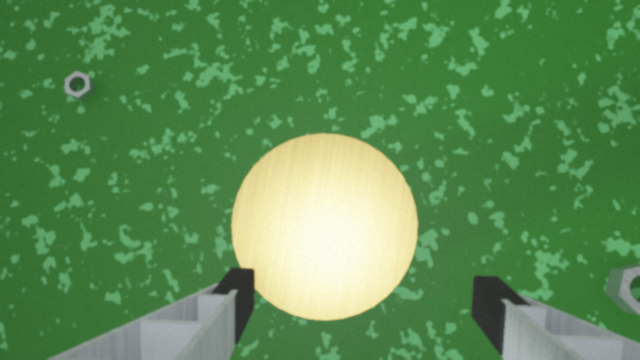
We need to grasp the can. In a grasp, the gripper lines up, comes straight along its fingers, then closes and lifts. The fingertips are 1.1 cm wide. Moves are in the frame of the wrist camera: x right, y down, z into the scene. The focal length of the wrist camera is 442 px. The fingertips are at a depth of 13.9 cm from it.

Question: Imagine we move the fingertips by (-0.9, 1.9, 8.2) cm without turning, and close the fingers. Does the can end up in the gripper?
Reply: No.

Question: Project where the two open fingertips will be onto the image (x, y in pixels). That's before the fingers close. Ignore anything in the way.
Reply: (260, 286) and (396, 291)

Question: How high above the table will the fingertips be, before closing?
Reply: 5.3 cm

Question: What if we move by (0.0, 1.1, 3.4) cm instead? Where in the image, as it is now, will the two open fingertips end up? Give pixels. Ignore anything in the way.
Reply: (267, 296) and (442, 302)

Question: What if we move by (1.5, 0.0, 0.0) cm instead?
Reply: (303, 289) and (521, 296)
